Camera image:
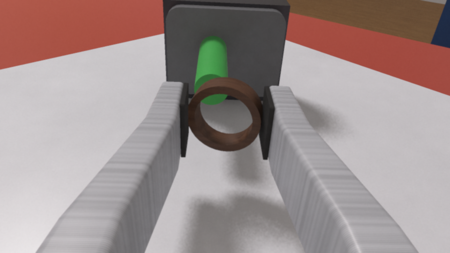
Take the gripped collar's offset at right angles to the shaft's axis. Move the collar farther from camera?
No

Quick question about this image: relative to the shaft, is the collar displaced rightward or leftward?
It's displaced rightward.

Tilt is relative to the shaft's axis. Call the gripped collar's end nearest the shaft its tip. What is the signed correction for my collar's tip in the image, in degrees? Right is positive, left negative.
-12°

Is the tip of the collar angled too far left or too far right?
Too far right
